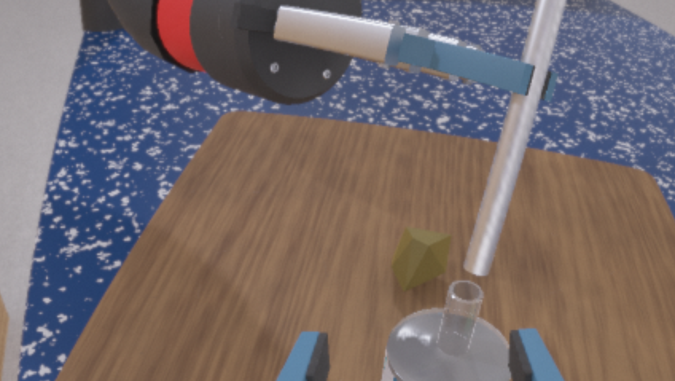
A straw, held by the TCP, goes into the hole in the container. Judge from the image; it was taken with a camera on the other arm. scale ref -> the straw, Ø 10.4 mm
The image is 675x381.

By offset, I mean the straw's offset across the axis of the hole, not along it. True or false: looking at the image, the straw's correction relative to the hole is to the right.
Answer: False
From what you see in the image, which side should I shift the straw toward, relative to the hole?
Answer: The left
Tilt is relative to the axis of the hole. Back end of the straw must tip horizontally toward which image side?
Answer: Left
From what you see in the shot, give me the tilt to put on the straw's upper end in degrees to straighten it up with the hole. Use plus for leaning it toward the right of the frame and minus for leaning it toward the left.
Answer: -3°
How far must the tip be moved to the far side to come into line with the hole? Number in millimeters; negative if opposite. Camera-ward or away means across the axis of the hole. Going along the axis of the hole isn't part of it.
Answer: 1.4
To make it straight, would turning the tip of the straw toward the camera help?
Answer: No
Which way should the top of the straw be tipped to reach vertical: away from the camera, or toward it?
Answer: toward
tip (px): [475, 270]
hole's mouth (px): [466, 291]
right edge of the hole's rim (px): [479, 294]
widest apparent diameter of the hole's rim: 28 px
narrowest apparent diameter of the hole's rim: 18 px
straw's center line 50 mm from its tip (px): [511, 147]
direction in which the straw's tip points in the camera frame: [-0.22, 0.88, 0.41]
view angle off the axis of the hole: 51°
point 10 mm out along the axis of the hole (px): [470, 272]
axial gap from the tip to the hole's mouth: 12.6 mm
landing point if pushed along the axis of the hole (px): [469, 294]
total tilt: 20°
